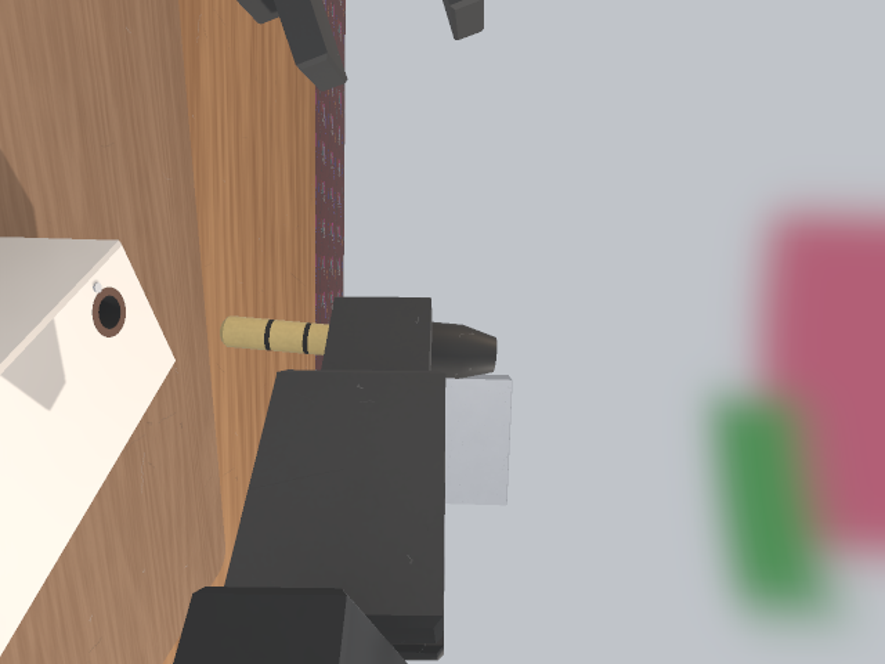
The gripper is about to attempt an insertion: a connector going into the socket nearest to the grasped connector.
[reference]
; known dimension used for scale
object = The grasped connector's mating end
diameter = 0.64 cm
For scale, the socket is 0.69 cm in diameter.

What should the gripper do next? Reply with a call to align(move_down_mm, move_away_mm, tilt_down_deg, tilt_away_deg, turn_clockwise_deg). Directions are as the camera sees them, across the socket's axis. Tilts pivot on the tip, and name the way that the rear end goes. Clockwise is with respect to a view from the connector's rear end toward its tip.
align(-3.1, 0.7, -3, -2, 0)
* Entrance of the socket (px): [109, 312]
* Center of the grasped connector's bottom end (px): [224, 330]
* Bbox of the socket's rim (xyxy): [98, 295, 120, 329]
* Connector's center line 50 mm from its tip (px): [469, 352]
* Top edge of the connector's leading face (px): [225, 320]
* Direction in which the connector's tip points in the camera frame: [-1.00, -0.09, -0.04]
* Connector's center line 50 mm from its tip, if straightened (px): [471, 337]
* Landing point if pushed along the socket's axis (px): [106, 327]
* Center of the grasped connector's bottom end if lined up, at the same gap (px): [226, 315]
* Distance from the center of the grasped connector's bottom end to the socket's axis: 3.2 mm
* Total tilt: 4°
